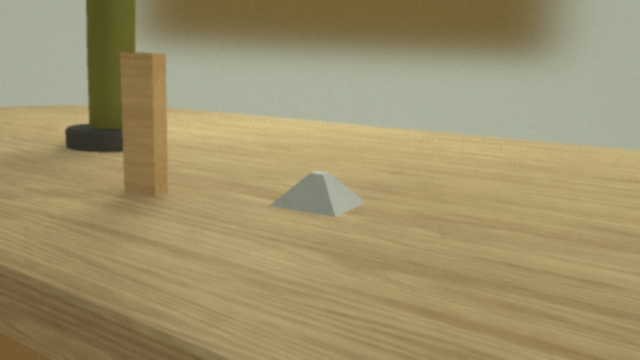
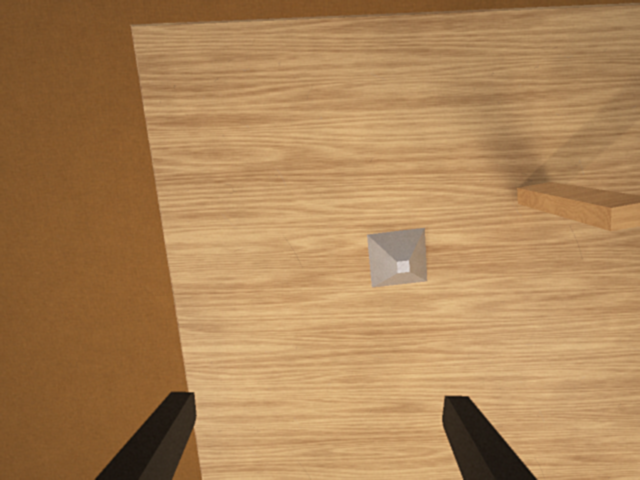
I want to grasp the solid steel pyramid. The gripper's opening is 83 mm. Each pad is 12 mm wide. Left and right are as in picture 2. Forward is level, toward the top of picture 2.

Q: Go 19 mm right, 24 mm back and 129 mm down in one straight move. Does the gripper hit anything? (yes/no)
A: no
